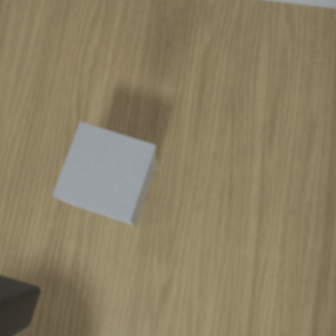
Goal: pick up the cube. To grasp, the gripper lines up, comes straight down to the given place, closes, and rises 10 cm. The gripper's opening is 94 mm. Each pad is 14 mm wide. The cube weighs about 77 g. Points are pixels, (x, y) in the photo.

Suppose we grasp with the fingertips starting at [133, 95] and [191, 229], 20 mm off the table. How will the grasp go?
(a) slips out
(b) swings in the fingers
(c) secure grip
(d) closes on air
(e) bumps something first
a
